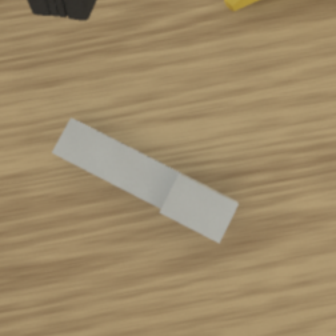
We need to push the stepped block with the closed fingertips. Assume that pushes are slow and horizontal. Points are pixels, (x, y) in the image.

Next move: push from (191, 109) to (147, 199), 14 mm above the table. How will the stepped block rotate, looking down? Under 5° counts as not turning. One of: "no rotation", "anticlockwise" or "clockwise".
anticlockwise
